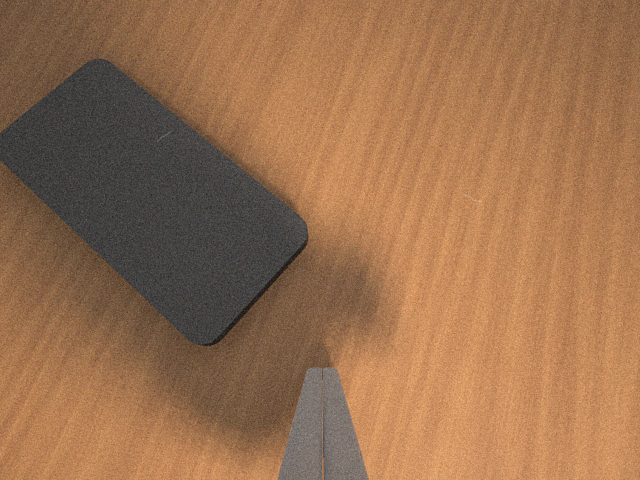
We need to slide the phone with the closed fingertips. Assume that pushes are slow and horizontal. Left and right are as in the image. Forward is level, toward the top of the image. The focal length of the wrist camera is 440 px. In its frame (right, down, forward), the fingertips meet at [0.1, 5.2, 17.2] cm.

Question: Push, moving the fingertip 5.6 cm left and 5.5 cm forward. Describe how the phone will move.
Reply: It slides along with almost no turn.
